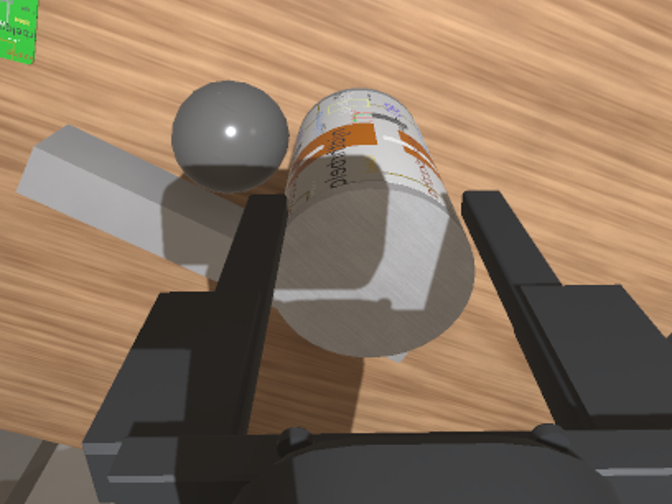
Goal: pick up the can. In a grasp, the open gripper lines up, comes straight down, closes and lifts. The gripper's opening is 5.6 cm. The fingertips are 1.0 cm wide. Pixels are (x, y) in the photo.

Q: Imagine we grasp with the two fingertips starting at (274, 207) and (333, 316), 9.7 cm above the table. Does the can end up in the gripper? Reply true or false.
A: false
